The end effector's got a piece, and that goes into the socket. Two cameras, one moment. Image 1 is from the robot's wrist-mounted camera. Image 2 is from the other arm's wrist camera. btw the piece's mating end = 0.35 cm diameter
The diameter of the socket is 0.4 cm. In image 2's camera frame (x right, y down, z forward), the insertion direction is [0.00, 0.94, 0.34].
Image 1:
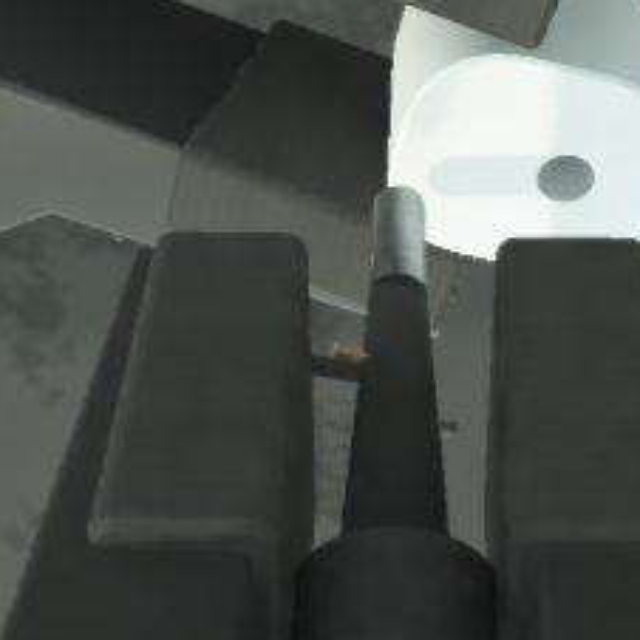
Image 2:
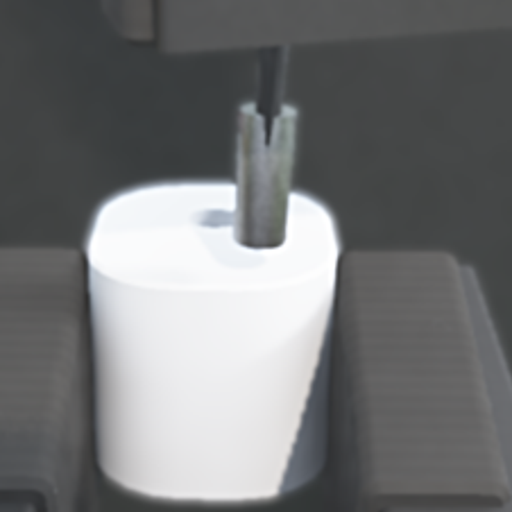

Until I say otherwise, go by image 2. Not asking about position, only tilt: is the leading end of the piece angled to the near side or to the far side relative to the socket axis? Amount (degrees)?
1.5° to the near side

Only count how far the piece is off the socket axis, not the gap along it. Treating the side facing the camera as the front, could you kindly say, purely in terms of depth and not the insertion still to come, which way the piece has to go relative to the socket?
Toward the back

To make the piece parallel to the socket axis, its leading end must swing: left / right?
Right

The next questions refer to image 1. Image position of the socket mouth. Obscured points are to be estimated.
[565, 179]

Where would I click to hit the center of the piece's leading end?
[399, 204]

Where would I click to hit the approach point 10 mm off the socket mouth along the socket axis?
[575, 271]

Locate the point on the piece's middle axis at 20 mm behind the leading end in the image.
[397, 427]

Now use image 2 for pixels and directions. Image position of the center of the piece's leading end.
[259, 241]

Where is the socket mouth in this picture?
[214, 218]

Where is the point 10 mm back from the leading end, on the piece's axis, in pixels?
[269, 90]

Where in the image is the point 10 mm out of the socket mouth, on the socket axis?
[215, 85]

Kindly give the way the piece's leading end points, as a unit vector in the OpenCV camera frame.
[-0.05, 0.95, 0.32]

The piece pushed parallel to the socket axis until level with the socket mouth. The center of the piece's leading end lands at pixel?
[258, 280]

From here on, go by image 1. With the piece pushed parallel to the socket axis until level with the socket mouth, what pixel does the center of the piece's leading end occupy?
[400, 179]

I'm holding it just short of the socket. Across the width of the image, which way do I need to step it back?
To the right.

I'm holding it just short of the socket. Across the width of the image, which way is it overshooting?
To the left.
